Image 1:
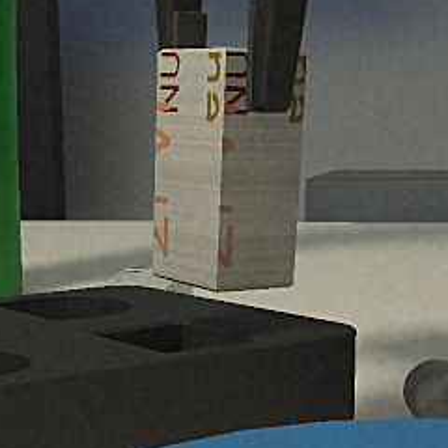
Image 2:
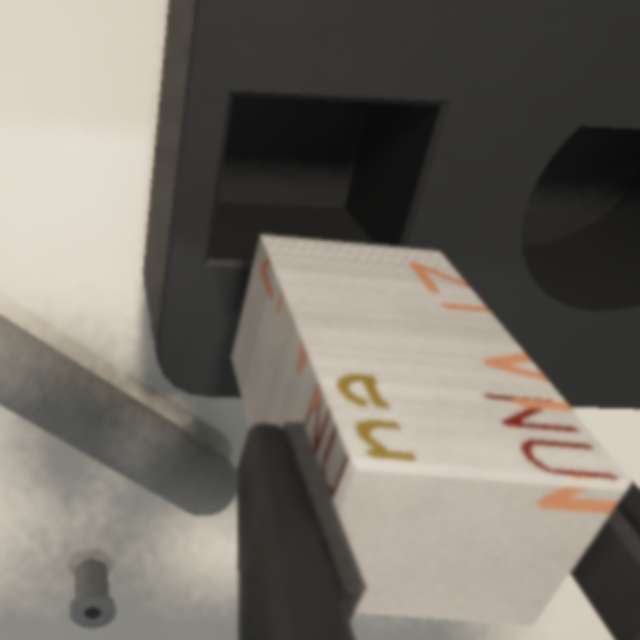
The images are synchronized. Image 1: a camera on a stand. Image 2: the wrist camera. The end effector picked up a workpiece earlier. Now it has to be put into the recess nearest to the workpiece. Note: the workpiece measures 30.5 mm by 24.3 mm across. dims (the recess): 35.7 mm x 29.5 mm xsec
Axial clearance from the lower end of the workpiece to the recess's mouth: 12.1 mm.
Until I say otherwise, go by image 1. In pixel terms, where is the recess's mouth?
[174, 335]
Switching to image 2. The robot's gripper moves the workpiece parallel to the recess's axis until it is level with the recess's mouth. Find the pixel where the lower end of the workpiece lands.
[311, 275]
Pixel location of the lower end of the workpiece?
[329, 304]
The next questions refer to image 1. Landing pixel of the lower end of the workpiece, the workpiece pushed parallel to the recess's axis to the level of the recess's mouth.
[221, 327]
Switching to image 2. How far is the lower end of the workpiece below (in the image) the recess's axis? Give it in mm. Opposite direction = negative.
17.0
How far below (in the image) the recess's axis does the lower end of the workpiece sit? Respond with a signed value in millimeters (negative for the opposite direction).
17.0
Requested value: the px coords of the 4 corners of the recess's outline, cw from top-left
[234, 97], [443, 107], [395, 268], [209, 261]
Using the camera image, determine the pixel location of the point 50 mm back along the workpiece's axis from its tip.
[426, 501]
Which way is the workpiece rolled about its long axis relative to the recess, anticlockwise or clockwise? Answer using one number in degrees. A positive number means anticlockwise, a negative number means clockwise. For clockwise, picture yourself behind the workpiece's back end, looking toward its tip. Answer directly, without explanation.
-2
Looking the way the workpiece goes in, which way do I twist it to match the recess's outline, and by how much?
Counterclockwise, 2°
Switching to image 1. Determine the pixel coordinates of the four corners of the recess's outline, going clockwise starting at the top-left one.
[89, 332], [181, 320], [262, 338], [166, 352]
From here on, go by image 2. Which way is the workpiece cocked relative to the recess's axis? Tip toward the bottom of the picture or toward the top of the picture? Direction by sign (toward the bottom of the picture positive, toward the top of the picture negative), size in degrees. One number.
-2
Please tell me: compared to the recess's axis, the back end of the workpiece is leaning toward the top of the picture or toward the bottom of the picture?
down
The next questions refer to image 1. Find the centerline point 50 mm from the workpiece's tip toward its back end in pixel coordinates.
[229, 85]
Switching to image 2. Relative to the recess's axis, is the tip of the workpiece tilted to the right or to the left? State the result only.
right
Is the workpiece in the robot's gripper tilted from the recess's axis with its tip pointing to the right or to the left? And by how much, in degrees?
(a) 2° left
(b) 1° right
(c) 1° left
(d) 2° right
d
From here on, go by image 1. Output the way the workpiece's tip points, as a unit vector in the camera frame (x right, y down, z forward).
[-0.03, 0.96, 0.27]
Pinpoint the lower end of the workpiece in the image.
[221, 281]
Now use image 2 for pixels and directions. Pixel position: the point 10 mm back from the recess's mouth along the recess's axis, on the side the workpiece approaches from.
[336, 208]
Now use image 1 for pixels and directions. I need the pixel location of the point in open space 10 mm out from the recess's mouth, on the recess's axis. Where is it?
[173, 296]
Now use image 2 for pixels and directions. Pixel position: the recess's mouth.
[320, 188]
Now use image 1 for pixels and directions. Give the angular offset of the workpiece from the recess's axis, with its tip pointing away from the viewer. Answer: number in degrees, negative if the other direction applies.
1
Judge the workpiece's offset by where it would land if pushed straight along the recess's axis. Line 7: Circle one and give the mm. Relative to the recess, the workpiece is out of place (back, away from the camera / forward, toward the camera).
Back, away from the camera, 11.5 mm
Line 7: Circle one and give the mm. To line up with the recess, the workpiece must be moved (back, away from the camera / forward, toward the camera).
Forward, toward the camera, 11.5 mm
